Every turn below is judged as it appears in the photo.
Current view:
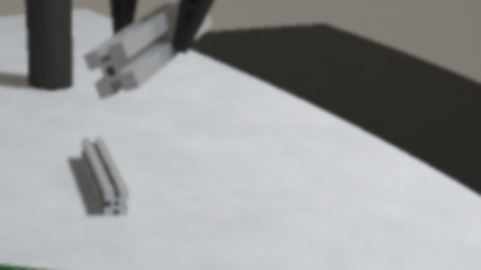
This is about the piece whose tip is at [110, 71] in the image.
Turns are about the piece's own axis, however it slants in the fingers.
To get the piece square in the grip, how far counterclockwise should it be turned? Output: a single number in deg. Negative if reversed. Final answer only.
-23
